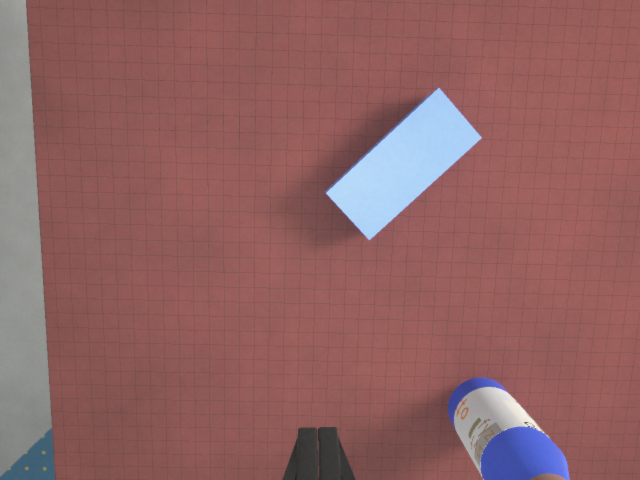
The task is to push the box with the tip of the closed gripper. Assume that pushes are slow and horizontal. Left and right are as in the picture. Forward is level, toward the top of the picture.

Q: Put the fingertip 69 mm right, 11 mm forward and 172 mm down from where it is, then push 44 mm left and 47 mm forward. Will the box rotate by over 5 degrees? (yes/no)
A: yes
